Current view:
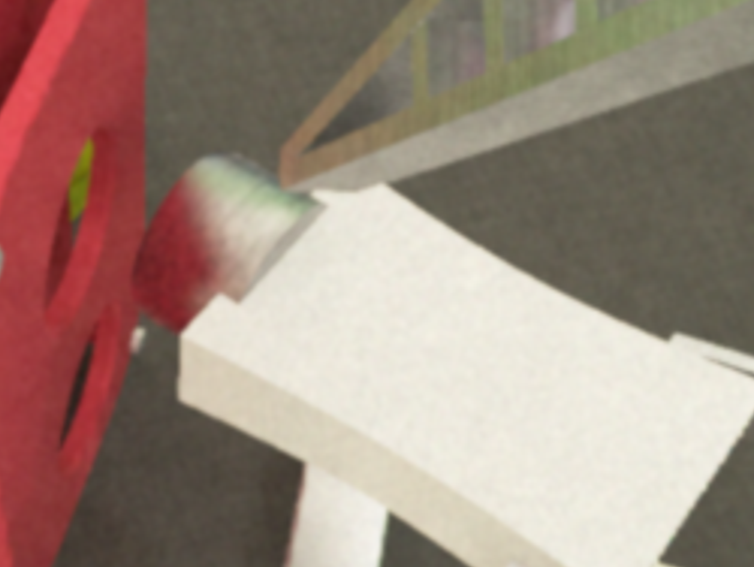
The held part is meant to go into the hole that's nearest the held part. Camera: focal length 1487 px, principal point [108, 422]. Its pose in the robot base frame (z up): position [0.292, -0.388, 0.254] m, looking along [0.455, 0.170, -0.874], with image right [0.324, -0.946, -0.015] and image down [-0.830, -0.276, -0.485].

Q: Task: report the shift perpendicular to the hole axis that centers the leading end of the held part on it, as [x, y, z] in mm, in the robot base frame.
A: [-3.9, 0.0, -0.3]
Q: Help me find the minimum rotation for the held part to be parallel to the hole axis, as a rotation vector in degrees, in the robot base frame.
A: [3, 0, 19]
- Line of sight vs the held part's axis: 68°
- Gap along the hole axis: 14 mm
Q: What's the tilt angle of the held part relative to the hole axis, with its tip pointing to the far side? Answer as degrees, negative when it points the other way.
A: 14
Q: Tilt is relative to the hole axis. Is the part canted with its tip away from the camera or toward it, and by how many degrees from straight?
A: Tip away from the camera, 14°
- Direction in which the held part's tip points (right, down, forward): [-0.78, -0.51, 0.35]
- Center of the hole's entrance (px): [82, 230]
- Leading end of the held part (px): [184, 232]
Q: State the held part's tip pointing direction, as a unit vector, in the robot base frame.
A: [0.33, 0.94, -0.05]
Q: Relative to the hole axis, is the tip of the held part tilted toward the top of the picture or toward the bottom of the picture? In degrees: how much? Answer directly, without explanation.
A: Up, 14°
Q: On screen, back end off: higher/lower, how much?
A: Lower, 14°
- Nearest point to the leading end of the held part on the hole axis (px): [175, 255]
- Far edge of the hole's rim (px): [103, 234]
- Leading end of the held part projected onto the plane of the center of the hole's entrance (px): [91, 207]
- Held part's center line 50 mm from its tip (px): [501, 416]
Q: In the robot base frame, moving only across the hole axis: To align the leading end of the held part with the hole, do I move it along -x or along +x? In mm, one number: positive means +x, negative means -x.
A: -4
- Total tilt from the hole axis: 19°
